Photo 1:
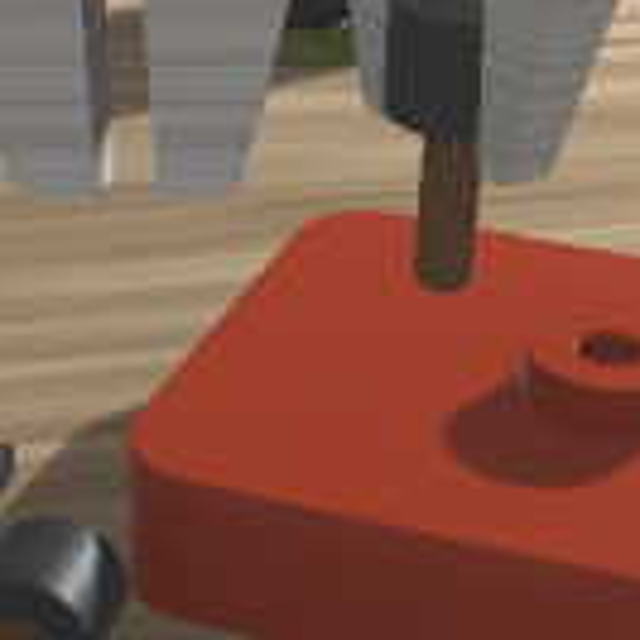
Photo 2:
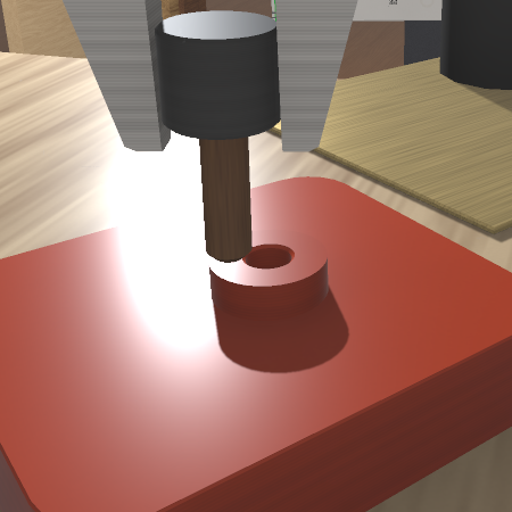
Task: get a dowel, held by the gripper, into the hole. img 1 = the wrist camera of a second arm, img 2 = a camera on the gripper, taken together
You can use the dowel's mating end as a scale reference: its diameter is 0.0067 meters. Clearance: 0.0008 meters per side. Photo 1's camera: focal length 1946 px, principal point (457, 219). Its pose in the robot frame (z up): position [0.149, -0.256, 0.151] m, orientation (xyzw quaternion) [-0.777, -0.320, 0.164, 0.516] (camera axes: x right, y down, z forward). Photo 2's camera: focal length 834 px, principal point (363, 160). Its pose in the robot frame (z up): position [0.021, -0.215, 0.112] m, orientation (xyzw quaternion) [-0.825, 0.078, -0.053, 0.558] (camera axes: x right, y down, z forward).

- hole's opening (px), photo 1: (611, 347)
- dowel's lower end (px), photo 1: (442, 283)
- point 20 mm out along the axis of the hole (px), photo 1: (629, 199)
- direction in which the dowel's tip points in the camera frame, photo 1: [-0.07, 0.89, 0.44]
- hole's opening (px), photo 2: (268, 256)
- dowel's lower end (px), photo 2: (229, 255)
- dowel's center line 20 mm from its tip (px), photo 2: (223, 126)
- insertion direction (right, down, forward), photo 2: [0.00, 0.93, 0.37]
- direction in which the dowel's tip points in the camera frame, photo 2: [-0.02, 0.92, 0.39]
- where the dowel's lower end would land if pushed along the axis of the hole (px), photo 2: (234, 335)
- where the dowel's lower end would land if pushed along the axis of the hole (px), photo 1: (433, 389)

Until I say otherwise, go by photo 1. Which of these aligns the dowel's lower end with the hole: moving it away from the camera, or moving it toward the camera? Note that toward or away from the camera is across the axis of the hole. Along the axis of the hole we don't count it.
away

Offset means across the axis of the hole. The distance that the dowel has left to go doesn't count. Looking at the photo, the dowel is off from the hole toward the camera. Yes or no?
Yes

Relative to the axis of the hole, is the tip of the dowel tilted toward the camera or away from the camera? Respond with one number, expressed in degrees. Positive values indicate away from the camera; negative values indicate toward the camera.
2

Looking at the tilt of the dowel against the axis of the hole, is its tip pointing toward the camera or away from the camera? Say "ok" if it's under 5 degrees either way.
ok

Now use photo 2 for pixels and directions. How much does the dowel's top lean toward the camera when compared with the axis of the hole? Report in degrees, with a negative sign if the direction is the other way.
1

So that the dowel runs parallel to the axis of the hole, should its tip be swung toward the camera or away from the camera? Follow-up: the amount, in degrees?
1 degree toward
